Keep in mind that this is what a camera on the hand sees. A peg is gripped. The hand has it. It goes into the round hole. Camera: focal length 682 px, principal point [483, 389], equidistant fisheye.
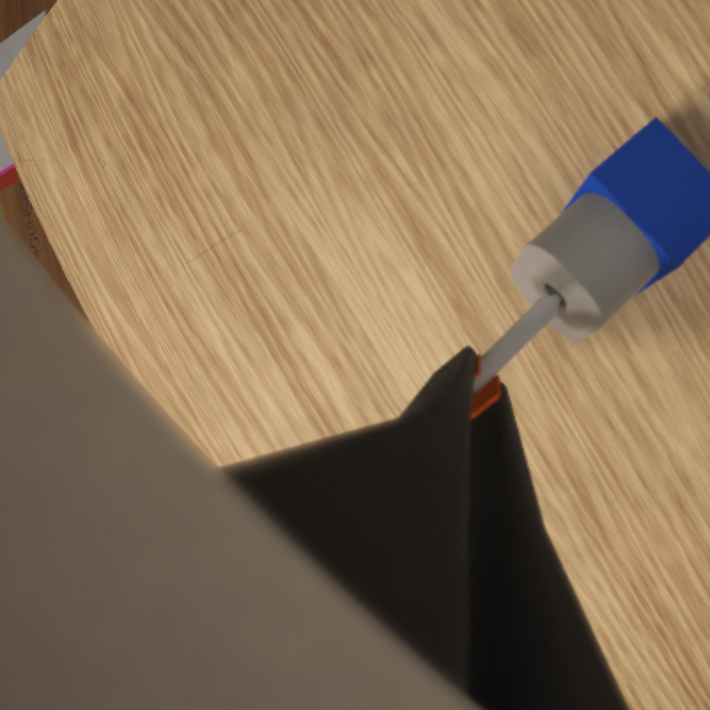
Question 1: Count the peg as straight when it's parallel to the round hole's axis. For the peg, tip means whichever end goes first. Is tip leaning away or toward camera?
toward

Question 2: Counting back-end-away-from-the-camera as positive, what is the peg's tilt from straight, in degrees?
9.2 degrees

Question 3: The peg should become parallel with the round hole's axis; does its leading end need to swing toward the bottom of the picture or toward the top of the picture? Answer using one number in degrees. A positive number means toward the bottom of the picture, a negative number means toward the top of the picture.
1.5

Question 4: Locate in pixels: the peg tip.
[558, 296]

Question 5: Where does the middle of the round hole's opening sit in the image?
[554, 296]

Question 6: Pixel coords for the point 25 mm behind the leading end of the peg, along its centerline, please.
[482, 371]

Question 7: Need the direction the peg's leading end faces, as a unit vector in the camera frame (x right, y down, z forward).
[0.71, -0.71, -0.01]

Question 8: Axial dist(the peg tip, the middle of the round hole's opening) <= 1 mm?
yes
